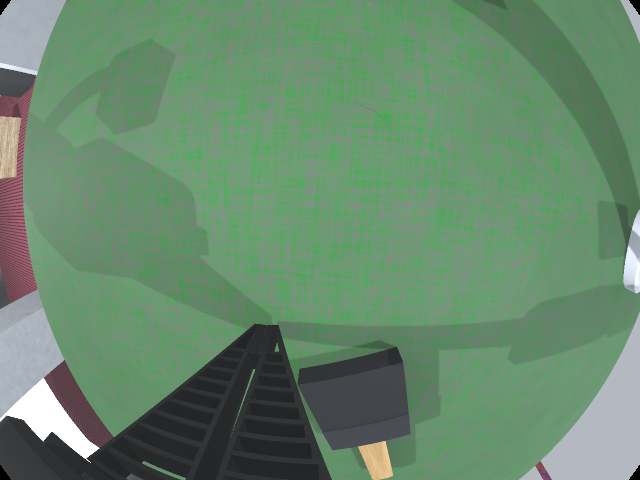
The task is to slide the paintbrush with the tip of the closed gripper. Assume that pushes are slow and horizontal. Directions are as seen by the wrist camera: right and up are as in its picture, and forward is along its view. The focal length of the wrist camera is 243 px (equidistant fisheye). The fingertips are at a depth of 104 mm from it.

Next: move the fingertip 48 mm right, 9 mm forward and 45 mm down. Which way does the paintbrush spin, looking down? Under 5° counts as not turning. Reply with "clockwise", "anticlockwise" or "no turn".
clockwise
